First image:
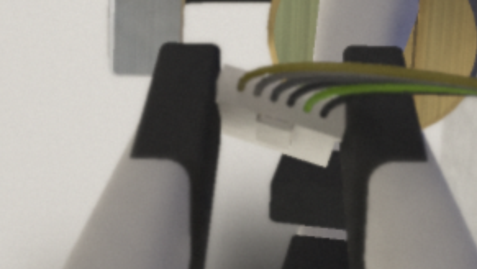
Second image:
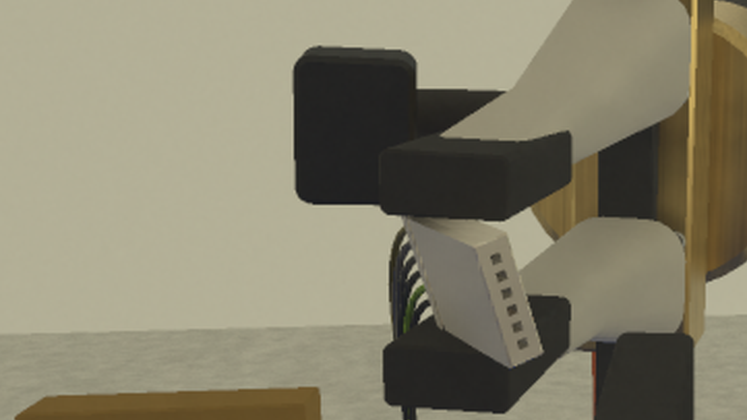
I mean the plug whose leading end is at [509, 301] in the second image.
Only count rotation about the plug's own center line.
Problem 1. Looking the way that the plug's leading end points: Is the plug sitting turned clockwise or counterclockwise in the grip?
Clockwise
